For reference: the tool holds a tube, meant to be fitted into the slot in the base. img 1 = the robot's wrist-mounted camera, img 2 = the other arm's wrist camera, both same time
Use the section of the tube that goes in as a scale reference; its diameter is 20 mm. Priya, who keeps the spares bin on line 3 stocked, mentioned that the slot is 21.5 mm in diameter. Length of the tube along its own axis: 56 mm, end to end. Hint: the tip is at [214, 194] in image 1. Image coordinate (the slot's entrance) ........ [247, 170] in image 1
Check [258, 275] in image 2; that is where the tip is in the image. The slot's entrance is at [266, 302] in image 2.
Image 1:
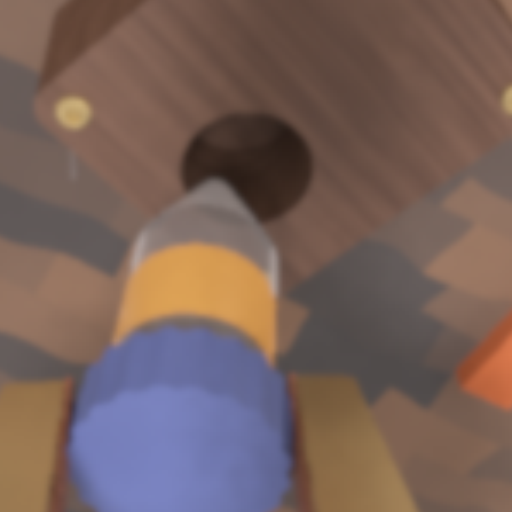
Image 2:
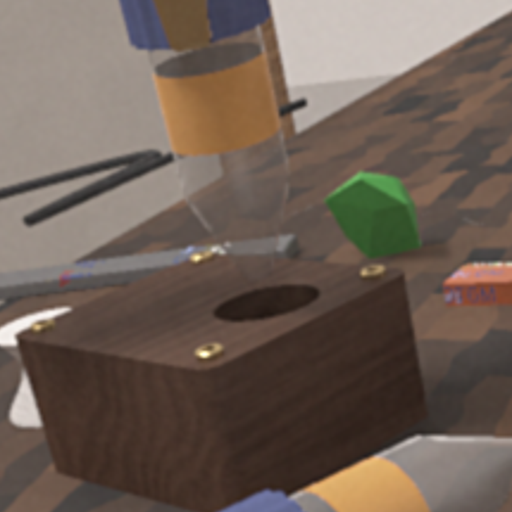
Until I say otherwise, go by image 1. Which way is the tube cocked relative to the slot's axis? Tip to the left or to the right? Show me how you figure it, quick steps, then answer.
Tip at [214, 194]
50 mm back along its center line: [183, 430]
If it were straight, that would be at [228, 433]
The difference has a component of 44.1 px to the left
At about 8.69 px/mm, that's 44.1 / 8.69 = 5.1 mm
Its tail end leans asin(5.1 / 50) = 6° that way, so its tip points to the right
Answer: Right

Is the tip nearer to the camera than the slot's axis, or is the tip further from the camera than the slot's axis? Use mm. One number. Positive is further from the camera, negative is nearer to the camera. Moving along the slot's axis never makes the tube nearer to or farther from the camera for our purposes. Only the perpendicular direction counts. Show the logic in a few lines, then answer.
Image 1: tip at [214, 194], slot at [247, 170]
Image 2: tip at [258, 275], slot at [266, 302]
Let g be the gap along the axis, d the offset away from image 1's camera, and s the offset to the right in image 1
s ≈ -5.4 mm
In image 1 it looks 3.0 mm out along the axis: 0.53 g + 0.85 d + 0.03 s = 3.0
In image 2 it looks 5.2 mm out along the axis: 0.96 g + 0.01 d + 0.28 s = 5.2
Solving: g = 7.0 mm, d = -0.6 mm
Answer: -0.6

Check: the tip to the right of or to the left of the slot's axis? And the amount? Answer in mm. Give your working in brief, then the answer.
Tip at [214, 194], slot at [247, 170]
Gap along the axis ≈ 7.0 mm
Pushed straight in, it lands at [213, 169]
Its miss has a component of 33.4 px to the left
Scale that way ≈ 6.23 px/mm
Offset = 33.4 / 6.23 = 5.4 mm
Answer: Left, 5.4 mm

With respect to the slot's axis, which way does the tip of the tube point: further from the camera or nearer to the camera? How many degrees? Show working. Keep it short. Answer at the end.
Tip at [214, 194]
50 mm back along its center line: [183, 430]
If it were straight, that would be at [228, 433]
The difference has a component of 4.7 px nearer to the camera
At about 6.13 px/mm, that's 4.7 / 6.13 = 0.8 mm
Its tail end leans asin(0.8 / 50) = 1° that way, so its tip points further from the camera
Answer: Further, 1°
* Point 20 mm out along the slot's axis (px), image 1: [254, 244]
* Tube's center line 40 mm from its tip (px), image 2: [209, 66]
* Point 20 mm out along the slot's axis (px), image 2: [244, 203]
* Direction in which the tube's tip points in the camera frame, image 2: [0.17, 0.83, 0.53]
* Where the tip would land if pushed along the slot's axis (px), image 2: [266, 310]

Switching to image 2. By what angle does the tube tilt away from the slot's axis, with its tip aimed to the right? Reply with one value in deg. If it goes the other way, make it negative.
+1

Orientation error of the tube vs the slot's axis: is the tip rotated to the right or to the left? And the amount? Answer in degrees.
Right, 1°

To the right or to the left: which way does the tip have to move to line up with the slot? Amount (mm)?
Right, 0.4 mm
